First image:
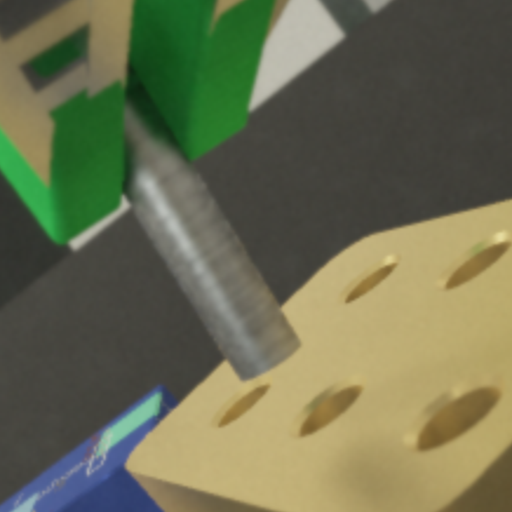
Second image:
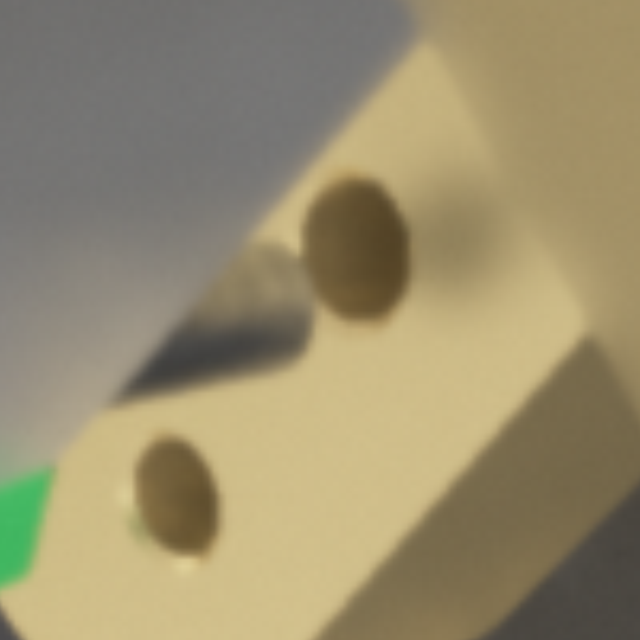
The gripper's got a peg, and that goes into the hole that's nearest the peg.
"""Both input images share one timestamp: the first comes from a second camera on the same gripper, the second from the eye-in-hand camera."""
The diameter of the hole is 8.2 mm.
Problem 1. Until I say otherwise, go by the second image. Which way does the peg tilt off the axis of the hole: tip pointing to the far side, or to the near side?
Near side
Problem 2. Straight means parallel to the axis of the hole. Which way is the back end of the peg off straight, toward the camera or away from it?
Away from the camera, by 5°.
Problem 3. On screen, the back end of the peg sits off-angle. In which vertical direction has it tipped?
Up
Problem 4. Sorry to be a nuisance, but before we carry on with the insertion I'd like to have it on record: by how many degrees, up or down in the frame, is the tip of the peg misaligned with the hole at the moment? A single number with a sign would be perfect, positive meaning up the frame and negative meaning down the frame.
-6°
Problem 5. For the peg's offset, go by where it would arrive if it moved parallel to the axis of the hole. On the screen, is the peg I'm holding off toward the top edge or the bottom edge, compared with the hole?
bottom
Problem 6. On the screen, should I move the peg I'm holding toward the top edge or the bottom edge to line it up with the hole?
top
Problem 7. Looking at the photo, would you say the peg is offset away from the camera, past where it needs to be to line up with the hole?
No
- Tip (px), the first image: (270, 361)
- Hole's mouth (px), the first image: (326, 406)
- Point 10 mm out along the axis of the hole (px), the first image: (267, 333)
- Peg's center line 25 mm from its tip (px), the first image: (137, 148)
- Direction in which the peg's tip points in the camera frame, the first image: [0.54, 0.82, 0.17]
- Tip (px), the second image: (271, 307)
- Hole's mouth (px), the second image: (345, 254)
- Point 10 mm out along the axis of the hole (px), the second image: (223, 296)
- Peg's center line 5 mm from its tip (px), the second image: (200, 321)
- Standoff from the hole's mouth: 7.6 mm
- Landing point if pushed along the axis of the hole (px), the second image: (363, 275)
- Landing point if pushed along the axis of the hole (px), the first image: (316, 417)
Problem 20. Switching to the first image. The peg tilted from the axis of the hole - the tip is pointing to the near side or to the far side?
Near side
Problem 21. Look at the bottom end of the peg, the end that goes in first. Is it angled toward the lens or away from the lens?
toward
